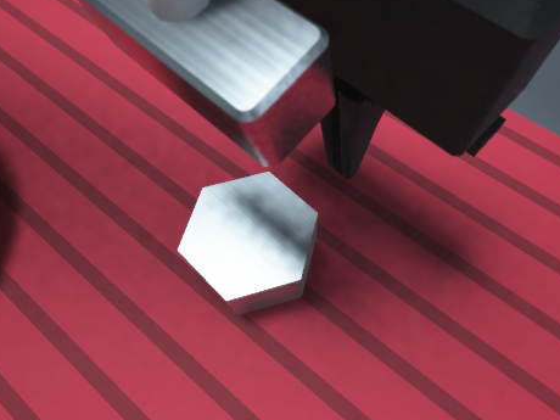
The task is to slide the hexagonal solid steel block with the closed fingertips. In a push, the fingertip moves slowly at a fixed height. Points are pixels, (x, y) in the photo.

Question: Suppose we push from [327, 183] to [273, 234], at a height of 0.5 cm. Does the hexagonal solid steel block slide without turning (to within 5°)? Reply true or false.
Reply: true
